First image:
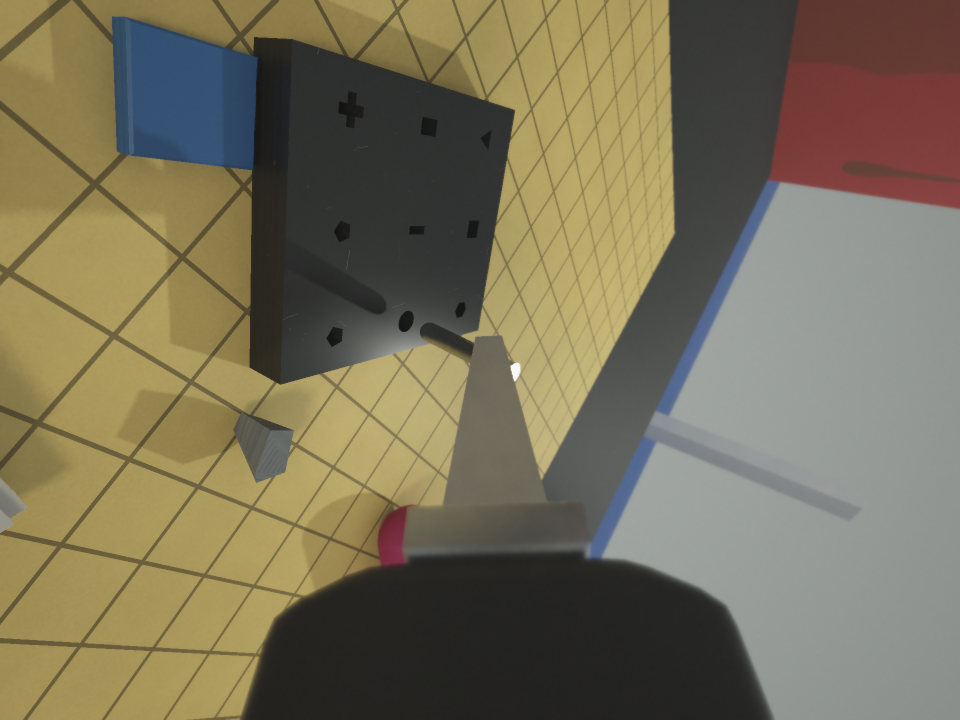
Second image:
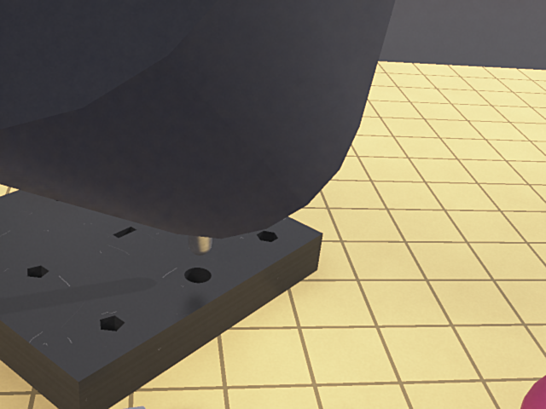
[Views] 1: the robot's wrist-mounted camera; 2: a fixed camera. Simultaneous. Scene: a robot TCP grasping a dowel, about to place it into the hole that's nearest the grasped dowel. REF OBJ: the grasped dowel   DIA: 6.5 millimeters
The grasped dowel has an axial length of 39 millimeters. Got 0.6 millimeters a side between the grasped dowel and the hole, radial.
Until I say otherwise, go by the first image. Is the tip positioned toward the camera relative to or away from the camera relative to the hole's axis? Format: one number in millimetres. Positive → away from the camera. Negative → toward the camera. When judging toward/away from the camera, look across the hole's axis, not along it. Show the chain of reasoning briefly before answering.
The first image: tip at (423, 328), hole at (406, 321)
The second image: tip at (200, 252), hole at (197, 275)
Let g be the gap along the axis, d the offset away from the first image's camera, and s the offset downward in the first image
s ≈ 0.2 mm
In the first image it looks 6.1 mm out along the axis: 0.78 g + 0.62 d = 6.1
In the second image it looks 0.2 mm across the axis (right is positive): 0.91 d + 0.42 s = 0.2
Solving: g = 7.7 mm, d = 0.1 mm
Answer: +0.1
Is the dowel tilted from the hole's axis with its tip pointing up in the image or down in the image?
Up
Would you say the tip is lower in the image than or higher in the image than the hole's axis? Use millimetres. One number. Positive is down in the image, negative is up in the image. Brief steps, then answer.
Tip at (423, 328), hole at (406, 321)
Gap along the axis ≈ 7.7 mm
Pushed straight in, it lands at (406, 322)
Its miss has a component of 0.7 px down in the image
Scale that way ≈ 2.92 px/mm
Offset = 0.7 / 2.92 = 0.2 mm
Answer: +0.2
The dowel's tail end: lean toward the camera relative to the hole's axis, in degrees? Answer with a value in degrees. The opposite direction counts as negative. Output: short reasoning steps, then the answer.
Tip at (423, 328)
30 mm back along its center line: (490, 361)
If it were straight, that would be at (496, 357)
The difference has a component of 4.1 px toward the camera
At about 1.56 px/mm, that's 4.1 / 1.56 = 2.6 mm
Its tail end leans asin(2.6 / 30) = 5° that way, so its tip points away from the camera
Answer: +5
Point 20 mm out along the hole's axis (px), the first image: (451, 339)
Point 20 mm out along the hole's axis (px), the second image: (201, 214)
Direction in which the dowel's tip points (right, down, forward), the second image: [-0.05, 0.82, 0.57]
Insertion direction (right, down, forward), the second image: [-0.10, 0.87, 0.48]
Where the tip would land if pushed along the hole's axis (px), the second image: (198, 275)
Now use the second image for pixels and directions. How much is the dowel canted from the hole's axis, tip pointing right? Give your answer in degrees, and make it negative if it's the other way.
+3
